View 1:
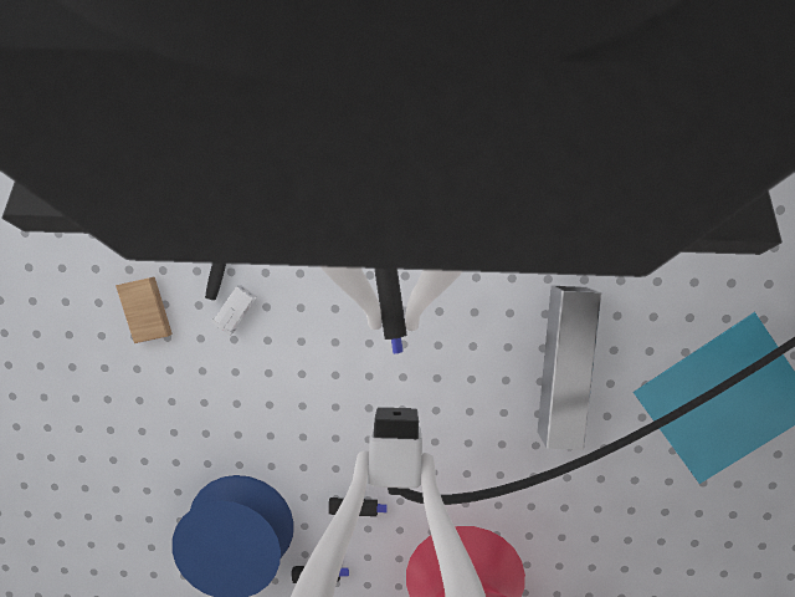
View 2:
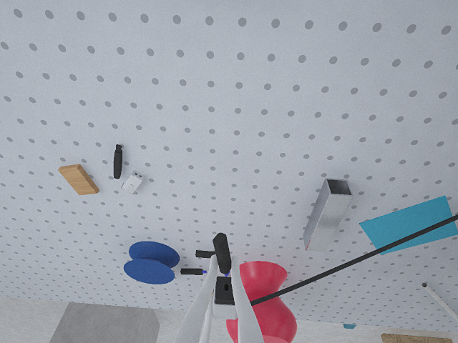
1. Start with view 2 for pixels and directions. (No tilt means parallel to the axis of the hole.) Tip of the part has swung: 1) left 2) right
2

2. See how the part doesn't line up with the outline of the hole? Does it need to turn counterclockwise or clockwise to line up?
counterclockwise

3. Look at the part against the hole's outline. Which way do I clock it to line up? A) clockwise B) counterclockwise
B

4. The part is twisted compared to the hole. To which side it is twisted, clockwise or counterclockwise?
Clockwise

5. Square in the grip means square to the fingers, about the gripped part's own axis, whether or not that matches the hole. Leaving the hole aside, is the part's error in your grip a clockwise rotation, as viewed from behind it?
Yes

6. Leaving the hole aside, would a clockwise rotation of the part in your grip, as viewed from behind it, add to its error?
Yes

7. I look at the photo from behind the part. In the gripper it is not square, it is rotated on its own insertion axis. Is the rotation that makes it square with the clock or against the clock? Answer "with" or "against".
against

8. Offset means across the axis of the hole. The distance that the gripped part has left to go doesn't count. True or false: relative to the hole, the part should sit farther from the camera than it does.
True
